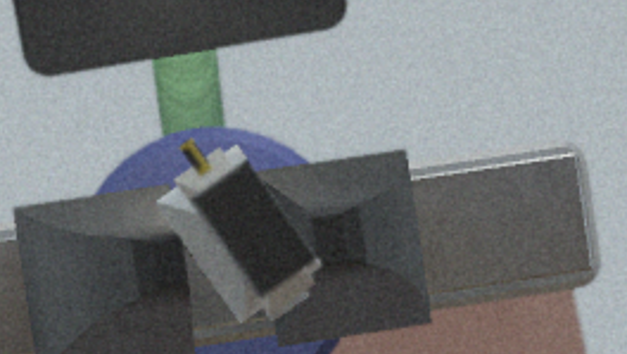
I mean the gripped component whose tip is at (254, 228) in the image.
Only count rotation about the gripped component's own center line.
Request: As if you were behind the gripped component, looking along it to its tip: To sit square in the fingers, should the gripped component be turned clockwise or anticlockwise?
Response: Anticlockwise

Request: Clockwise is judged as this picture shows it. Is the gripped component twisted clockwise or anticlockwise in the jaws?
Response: Anticlockwise

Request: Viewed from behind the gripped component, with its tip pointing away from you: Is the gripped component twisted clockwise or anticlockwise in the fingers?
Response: Clockwise

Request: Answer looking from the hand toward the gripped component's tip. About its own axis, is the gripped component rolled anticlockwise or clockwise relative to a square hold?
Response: Clockwise
